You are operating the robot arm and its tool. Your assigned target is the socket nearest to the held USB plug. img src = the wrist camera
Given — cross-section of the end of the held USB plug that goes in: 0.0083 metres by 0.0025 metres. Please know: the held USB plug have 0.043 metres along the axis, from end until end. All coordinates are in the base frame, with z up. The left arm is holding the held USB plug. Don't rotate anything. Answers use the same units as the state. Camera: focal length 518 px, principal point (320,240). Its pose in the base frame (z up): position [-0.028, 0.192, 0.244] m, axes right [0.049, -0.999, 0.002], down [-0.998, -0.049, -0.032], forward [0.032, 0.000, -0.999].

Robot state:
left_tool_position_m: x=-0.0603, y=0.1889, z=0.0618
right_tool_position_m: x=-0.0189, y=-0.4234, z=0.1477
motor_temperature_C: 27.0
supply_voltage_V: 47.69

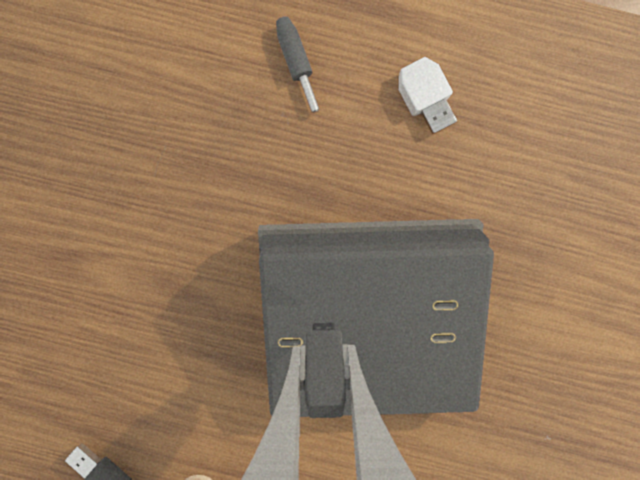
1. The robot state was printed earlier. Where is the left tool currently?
x=-0.0603, y=0.1889, z=0.0618
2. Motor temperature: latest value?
27.0 C
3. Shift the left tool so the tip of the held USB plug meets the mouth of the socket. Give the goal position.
x=-0.0694, y=0.2015, z=0.0490
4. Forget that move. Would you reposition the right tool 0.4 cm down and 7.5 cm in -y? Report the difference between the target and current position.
x=0.0000, y=-0.0750, z=-0.0040
